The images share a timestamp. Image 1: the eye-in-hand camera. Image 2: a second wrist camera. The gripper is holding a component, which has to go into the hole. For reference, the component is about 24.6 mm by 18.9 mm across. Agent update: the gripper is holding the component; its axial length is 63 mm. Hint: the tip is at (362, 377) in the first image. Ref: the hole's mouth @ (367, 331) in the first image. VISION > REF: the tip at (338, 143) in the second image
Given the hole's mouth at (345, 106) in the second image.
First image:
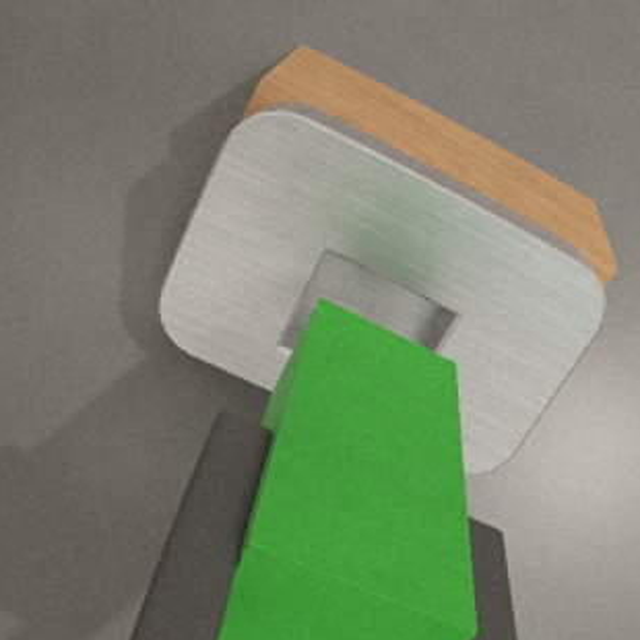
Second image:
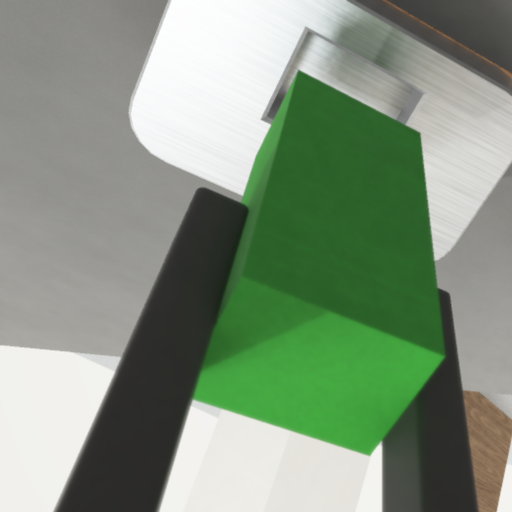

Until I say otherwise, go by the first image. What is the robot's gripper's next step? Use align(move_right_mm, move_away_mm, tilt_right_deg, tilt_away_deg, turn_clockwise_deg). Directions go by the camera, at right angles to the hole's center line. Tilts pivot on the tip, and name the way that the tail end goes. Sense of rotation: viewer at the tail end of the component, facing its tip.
align(-0.4, 0.0, 0, 0, 0)

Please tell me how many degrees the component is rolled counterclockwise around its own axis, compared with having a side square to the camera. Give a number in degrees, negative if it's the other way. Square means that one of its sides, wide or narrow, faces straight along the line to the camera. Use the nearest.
-19

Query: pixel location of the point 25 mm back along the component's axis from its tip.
(351, 456)

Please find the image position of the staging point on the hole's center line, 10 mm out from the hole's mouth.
(363, 354)

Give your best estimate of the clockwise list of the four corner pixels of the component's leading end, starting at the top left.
(320, 296), (456, 362), (402, 450), (272, 391)

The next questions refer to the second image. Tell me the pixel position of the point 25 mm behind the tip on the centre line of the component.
(330, 210)

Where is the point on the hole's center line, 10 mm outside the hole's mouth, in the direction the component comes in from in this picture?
(342, 125)

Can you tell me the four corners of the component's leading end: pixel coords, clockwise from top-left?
(298, 69), (420, 132), (373, 209), (255, 155)

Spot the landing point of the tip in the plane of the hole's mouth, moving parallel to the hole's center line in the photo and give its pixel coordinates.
(342, 106)

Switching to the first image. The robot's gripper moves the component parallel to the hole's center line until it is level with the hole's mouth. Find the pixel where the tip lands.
(369, 332)
